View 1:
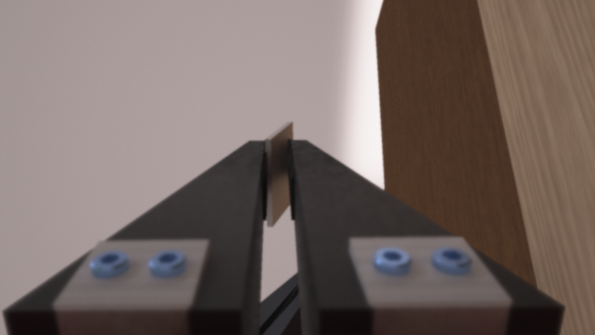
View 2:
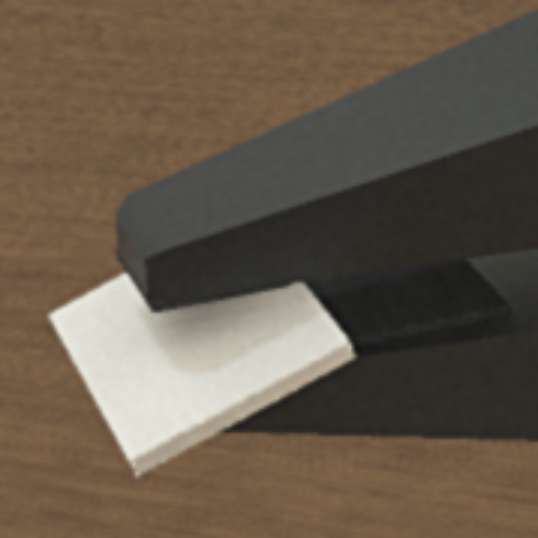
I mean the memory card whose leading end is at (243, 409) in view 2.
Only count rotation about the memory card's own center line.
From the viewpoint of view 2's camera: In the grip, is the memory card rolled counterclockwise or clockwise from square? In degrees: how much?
Counterclockwise, 19.4°
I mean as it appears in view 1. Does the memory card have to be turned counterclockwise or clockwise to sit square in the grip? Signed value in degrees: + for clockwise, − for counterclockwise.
-19.4
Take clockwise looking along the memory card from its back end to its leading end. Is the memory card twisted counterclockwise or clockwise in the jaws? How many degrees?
Clockwise, 19.4°
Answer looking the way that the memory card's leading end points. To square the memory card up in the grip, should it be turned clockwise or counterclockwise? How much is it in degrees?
Counterclockwise, 19.4°
